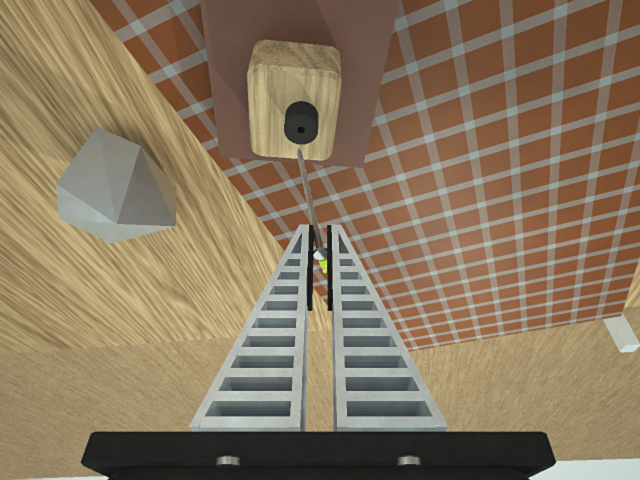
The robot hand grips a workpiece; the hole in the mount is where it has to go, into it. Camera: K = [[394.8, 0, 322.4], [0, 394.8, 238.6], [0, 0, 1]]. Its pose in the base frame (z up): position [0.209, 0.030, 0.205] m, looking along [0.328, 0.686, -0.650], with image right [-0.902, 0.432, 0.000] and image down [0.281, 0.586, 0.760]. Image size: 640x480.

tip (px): (298, 148)
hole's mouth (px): (301, 130)
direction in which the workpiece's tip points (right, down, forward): [-0.16, -0.72, 0.67]
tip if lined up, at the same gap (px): (299, 148)
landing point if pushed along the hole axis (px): (299, 129)
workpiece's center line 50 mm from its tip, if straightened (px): (292, 244)
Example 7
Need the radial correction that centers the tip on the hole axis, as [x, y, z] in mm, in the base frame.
[-0.4, 0.5, 0.0]
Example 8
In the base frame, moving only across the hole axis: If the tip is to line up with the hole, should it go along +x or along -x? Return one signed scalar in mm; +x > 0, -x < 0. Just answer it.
-0.4
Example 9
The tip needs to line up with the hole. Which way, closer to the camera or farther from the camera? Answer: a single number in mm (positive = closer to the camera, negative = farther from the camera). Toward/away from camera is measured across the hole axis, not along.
-0.2
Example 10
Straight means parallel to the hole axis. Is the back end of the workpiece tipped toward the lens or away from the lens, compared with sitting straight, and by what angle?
Toward the lens, 3.2°
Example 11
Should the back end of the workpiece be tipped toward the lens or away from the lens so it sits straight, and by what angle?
Away from the lens, 3.2°
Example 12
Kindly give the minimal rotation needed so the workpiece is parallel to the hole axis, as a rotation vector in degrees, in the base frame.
[2, 9, 0]
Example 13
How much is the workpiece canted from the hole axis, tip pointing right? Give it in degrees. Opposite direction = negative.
-9.2
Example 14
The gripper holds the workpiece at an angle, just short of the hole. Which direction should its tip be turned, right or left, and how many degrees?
Right, 9.2 degrees
